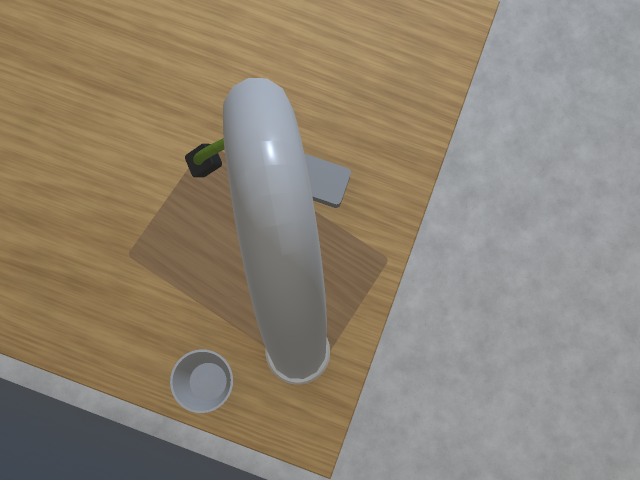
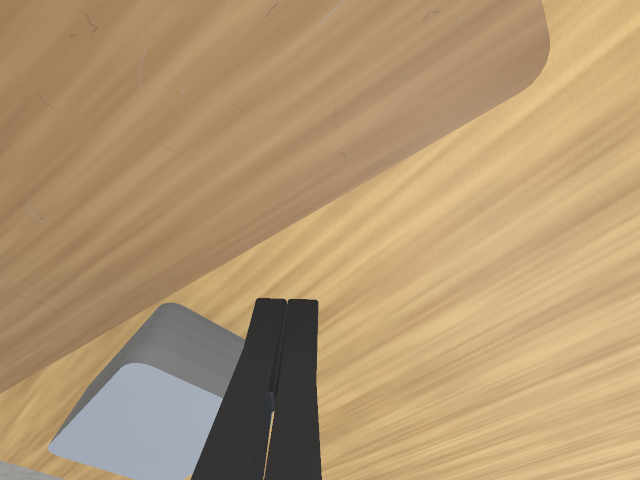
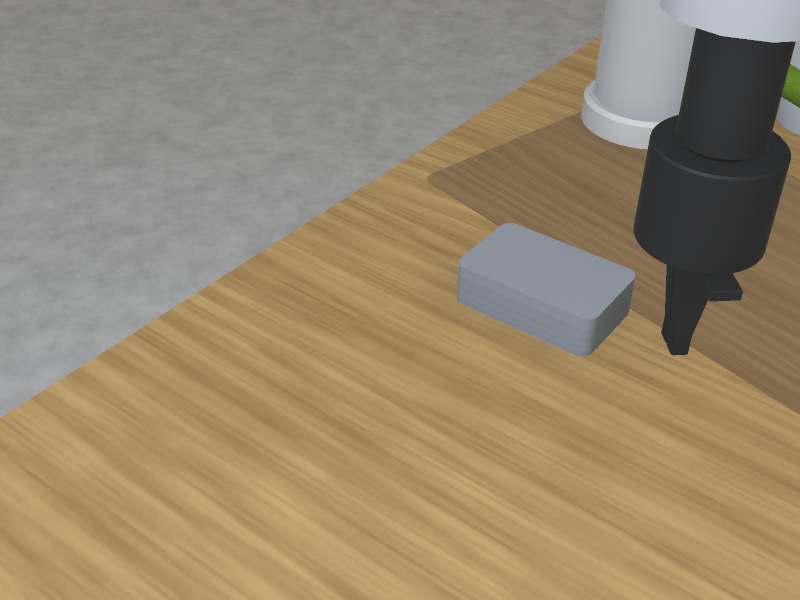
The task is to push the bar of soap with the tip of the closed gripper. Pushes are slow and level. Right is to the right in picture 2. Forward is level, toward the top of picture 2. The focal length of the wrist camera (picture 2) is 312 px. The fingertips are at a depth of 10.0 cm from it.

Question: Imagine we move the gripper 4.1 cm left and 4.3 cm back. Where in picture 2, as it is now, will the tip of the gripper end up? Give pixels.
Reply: [191, 383]

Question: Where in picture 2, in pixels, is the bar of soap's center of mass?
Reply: [167, 405]

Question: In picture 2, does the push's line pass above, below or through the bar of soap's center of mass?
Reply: Through it

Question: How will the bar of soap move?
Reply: It slides along with almost no turn.
